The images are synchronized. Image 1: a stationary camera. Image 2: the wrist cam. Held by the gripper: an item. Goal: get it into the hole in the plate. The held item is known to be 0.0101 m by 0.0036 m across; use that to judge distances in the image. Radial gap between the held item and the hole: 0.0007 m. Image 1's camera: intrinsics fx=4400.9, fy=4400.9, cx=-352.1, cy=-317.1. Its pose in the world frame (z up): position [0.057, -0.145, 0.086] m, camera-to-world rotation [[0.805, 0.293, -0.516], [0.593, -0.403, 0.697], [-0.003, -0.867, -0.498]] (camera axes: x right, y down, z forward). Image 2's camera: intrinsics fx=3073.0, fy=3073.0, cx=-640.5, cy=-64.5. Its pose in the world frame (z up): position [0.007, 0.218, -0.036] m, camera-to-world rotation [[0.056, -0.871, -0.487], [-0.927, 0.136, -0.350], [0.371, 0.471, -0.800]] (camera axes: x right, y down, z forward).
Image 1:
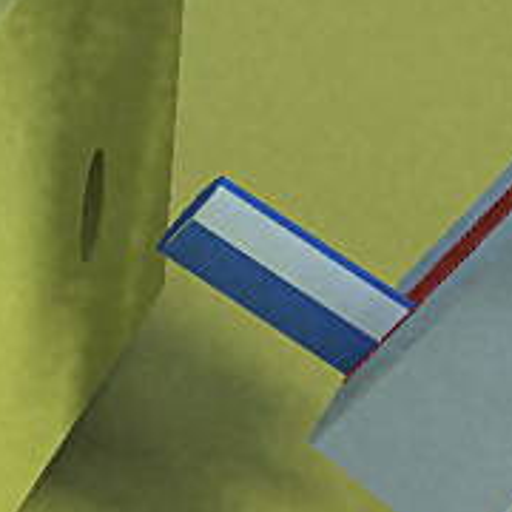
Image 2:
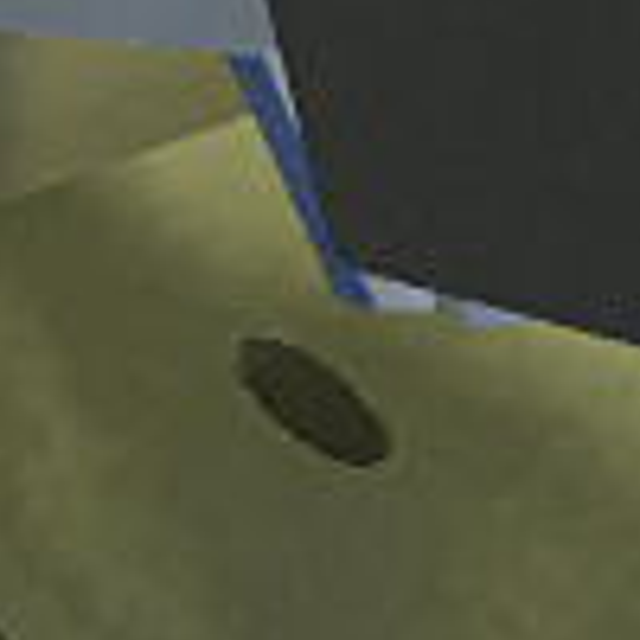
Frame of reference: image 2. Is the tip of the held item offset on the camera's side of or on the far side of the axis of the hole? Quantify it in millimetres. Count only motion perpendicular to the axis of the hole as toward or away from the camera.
2 mm to the camera's side

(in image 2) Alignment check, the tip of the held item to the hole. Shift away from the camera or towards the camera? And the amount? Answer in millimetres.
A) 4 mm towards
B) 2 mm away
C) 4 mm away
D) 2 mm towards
B

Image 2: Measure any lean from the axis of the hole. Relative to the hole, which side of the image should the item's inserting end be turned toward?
Left

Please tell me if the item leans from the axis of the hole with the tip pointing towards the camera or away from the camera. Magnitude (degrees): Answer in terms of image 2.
18 degrees towards

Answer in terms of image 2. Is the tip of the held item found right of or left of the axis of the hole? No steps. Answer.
right

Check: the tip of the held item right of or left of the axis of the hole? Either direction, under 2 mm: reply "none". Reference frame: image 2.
right

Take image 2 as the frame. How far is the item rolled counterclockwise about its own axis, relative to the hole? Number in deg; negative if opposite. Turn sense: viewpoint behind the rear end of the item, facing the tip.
1
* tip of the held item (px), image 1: [189, 213]
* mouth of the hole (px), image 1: [93, 207]
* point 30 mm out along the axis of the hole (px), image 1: [436, 306]
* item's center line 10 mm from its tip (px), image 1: [289, 279]
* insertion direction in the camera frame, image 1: [-0.89, -0.22, 0.39]
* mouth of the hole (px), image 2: [308, 395]
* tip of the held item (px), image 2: [393, 292]
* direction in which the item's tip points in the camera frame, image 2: [0.43, 0.90, 0.09]
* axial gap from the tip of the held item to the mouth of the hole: 9 mm
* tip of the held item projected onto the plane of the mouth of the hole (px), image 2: [378, 425]
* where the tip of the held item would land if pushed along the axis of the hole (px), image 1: [88, 183]

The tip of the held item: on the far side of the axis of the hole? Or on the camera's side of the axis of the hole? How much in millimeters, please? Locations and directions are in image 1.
4 mm to the camera's side

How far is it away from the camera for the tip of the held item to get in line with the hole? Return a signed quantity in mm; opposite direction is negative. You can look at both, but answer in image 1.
4
